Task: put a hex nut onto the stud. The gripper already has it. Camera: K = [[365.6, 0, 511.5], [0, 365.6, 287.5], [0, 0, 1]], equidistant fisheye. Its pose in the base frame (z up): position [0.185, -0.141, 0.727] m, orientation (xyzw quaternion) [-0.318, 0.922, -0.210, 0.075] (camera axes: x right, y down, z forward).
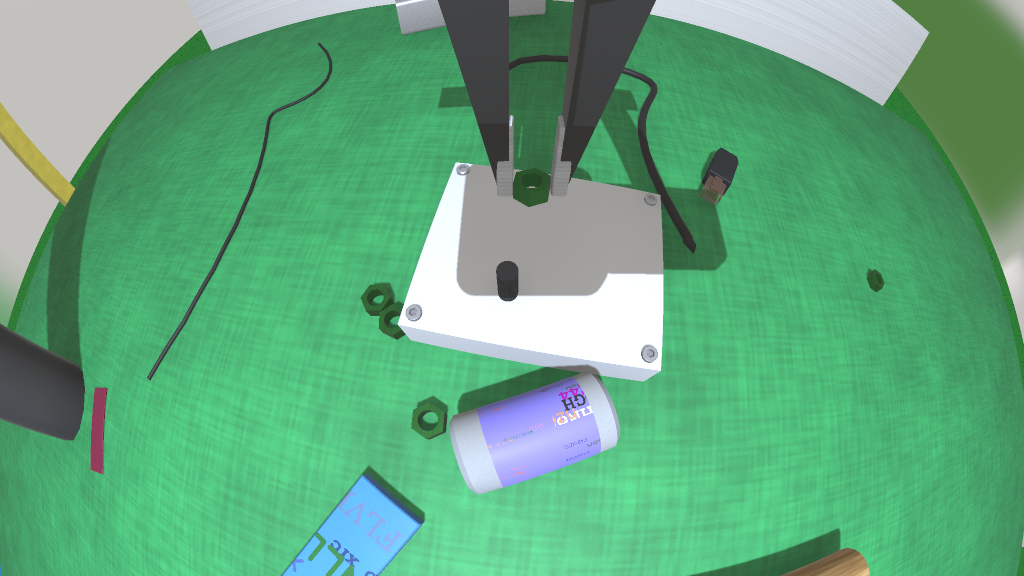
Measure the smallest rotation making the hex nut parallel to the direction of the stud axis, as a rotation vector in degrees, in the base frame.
[-3, -6, 0]

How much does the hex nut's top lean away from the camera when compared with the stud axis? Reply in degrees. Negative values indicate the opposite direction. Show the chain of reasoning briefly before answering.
If it were straight, the hex nut would be seen about 41° from end-on
It's seen about 47° from end-on
Its top leans 47 - 41 = 6° farther from the camera, so its leading end points closer to the camera
So: 6

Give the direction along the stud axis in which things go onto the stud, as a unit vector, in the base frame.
[0.00, 0.00, -1.00]

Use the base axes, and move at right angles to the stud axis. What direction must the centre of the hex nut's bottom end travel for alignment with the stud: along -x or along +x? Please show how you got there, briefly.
Move right ≈ -8.0 mm, along [-0.81, -0.59, 0.00]
Move farther from the camera ≈ -29.7 mm, along [0.59, -0.81, 0.00]
x: -8.0 × -0.81 + -29.7 × 0.59 = -11.0 mm
So: -x

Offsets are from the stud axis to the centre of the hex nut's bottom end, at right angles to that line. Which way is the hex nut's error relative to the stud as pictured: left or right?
Right

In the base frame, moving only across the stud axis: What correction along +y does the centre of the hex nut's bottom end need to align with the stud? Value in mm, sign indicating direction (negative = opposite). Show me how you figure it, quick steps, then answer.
Move right ≈ -8.0 mm, along [-0.81, -0.59, 0.00]
Move farther from the camera ≈ -29.7 mm, along [0.59, -0.81, 0.00]
y: -8.0 × -0.59 + -29.7 × -0.81 = 28.8 mm
So: 28.8

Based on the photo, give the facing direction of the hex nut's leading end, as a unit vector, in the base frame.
[-0.10, 0.06, -0.99]

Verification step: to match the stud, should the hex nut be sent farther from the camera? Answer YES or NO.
NO

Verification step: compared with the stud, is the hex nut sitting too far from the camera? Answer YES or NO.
YES
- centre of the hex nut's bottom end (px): x=531, y=193
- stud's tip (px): x=507, y=270
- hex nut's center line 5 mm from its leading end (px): x=531, y=184
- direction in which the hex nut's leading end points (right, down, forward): [0.04, 0.53, 0.85]
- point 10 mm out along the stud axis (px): x=506, y=255
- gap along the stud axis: 5.5 mm
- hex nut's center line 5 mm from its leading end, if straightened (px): x=532, y=185
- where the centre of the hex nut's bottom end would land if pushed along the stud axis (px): x=531, y=203
